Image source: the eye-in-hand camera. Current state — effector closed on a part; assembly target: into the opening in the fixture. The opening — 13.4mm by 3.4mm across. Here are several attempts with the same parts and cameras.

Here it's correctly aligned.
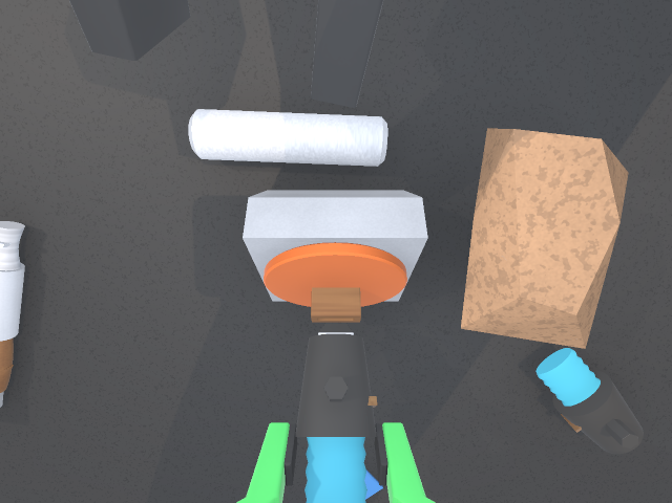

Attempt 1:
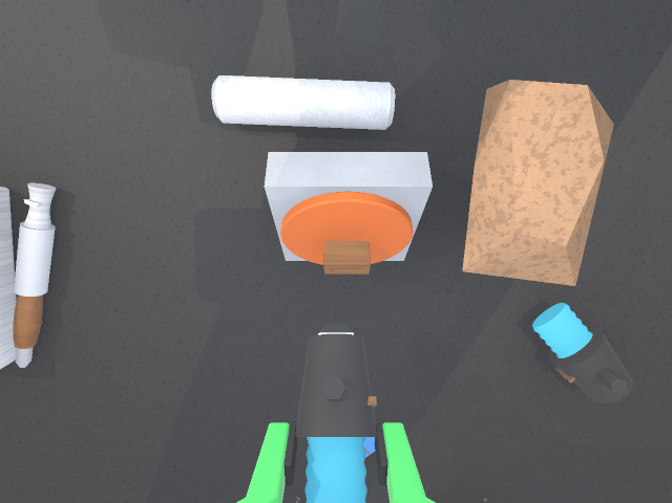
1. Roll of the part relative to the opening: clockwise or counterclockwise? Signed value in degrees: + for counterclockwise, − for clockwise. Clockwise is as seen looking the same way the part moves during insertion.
2
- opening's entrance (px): (347, 269)

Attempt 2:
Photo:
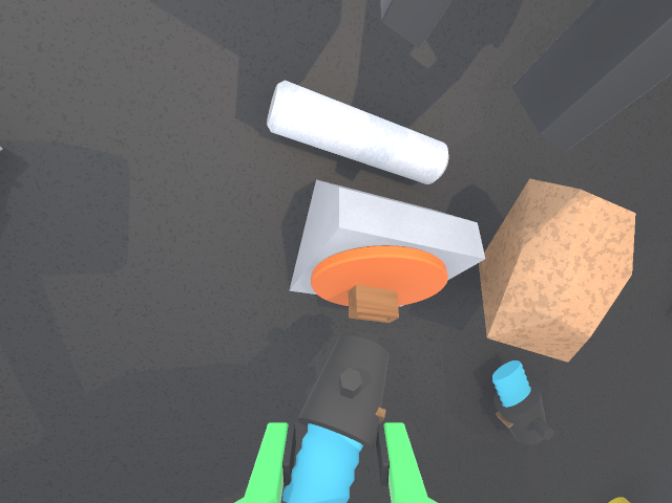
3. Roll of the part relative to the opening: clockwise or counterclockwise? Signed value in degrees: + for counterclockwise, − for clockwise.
22
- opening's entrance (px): (373, 317)

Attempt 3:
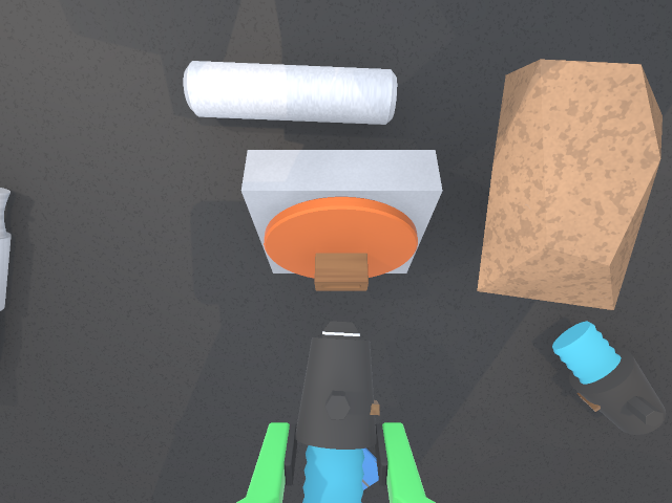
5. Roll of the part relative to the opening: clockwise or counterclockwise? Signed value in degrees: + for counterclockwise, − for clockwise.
0
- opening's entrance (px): (341, 286)

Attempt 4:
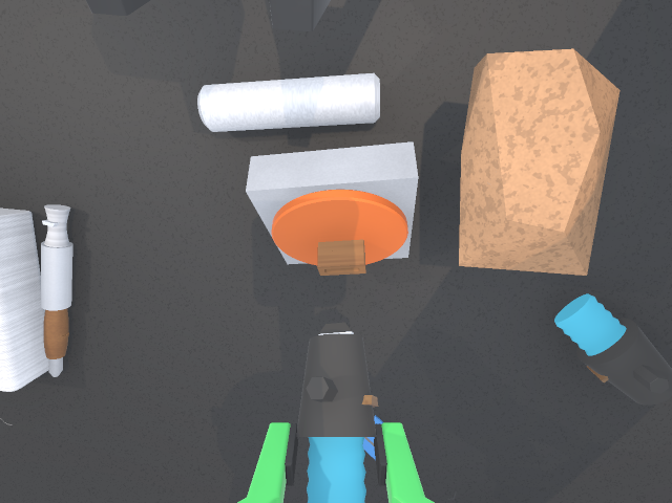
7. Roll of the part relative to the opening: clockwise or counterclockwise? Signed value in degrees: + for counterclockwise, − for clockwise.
10
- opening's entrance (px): (342, 270)

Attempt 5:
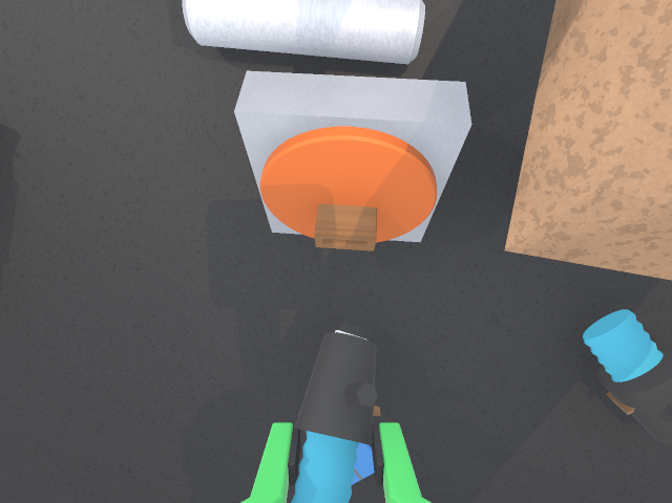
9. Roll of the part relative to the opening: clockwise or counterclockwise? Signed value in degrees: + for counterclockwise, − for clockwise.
-26
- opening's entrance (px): (345, 242)

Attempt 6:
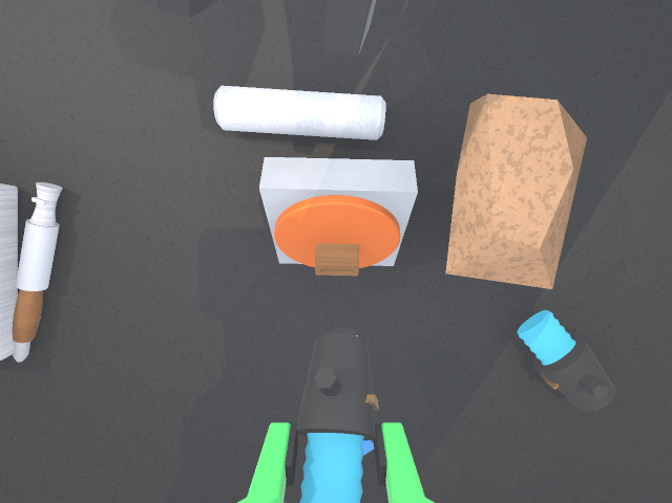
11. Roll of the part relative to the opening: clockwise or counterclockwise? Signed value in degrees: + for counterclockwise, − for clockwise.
14
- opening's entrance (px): (336, 271)
